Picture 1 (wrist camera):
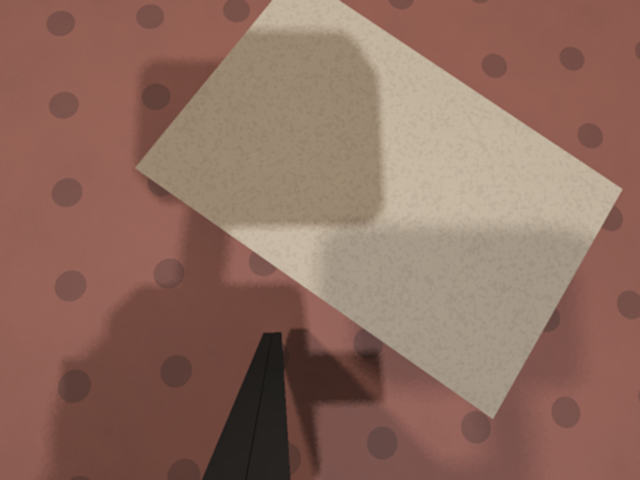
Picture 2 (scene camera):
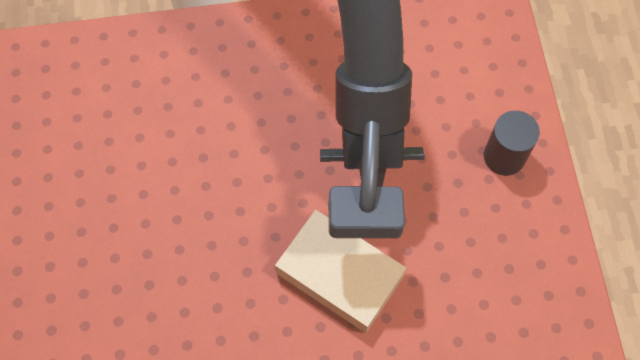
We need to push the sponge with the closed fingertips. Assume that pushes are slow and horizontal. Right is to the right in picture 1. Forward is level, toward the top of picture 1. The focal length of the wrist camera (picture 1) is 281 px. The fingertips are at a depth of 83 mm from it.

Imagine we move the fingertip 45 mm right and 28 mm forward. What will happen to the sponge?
It slides, and turns counterclockwise by about 25° (seen from above).
